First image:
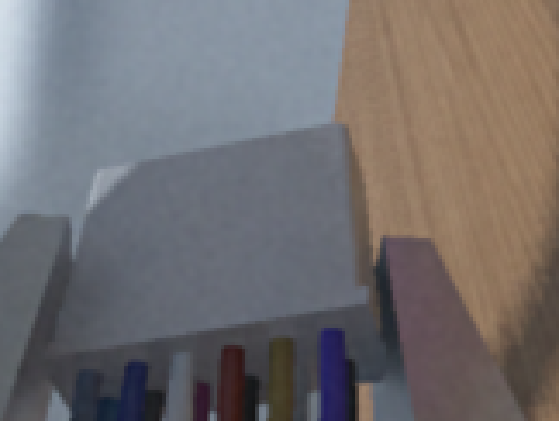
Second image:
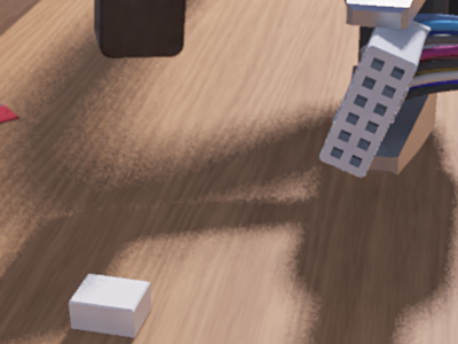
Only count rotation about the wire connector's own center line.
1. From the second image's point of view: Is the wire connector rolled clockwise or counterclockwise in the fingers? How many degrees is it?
Clockwise, 20°
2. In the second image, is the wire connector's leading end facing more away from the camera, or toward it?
Toward
